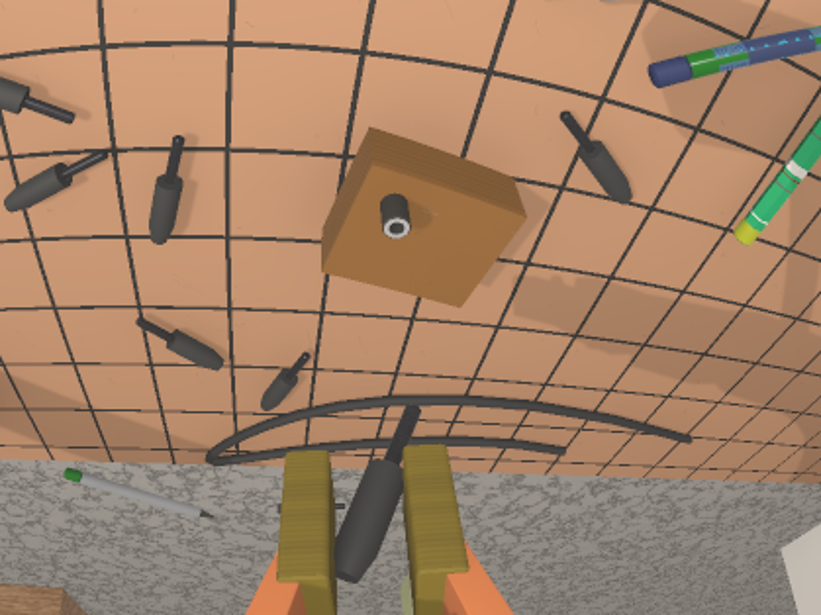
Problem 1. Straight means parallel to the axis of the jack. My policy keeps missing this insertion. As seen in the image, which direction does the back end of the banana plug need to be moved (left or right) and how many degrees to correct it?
Right, 23.4 degrees
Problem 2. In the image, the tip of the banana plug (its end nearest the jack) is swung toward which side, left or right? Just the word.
right
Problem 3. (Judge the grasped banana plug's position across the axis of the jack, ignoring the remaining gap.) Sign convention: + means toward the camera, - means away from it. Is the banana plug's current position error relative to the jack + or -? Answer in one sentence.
The error is -.
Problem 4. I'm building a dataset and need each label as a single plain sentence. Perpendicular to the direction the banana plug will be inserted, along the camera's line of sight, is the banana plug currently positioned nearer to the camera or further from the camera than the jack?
It is positioned further from the camera.
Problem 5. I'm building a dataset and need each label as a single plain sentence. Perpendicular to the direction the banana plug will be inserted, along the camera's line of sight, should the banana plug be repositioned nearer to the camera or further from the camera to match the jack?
It should be repositioned nearer to the camera.
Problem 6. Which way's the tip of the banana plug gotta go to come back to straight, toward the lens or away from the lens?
Toward
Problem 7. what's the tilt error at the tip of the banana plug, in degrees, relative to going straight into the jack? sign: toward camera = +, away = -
-2.0°
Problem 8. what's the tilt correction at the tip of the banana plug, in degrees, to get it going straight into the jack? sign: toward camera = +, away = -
+2.0°
